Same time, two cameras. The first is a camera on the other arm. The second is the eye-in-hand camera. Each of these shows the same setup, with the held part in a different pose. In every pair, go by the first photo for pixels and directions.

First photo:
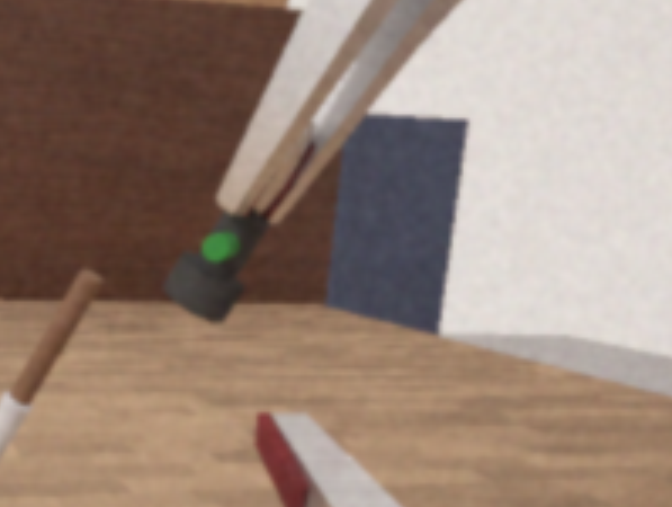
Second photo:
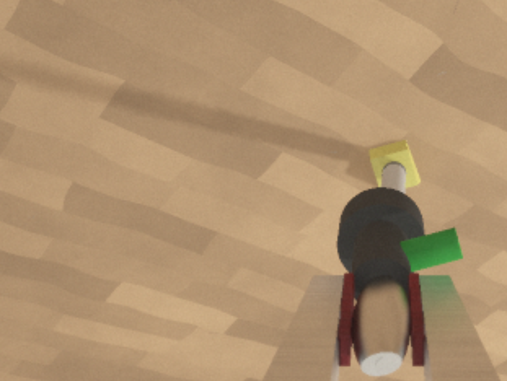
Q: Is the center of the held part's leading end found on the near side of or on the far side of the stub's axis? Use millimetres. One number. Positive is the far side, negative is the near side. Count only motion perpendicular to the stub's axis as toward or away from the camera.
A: -14.7
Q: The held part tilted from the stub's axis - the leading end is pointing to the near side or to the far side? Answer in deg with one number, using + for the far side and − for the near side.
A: +2
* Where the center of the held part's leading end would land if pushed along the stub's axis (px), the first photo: (169, 340)

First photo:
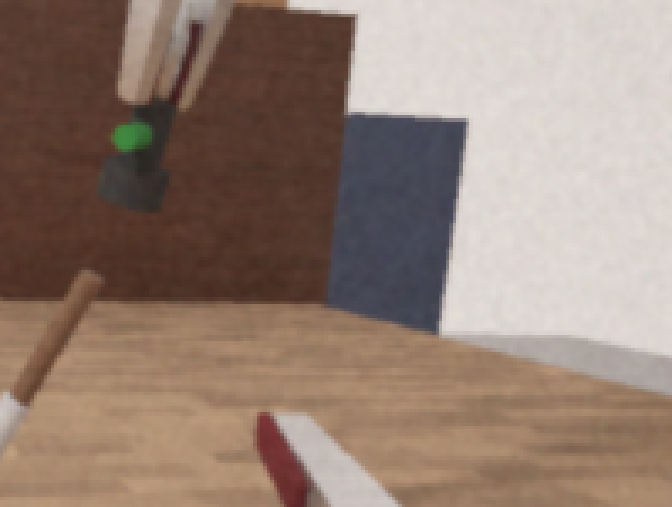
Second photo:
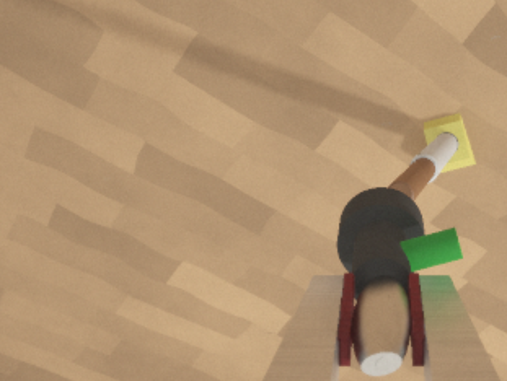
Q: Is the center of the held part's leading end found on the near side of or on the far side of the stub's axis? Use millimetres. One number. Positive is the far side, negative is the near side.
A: +1.4
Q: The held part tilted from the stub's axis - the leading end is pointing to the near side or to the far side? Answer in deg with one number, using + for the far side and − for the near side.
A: +4
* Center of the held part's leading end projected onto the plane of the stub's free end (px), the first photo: (87, 270)
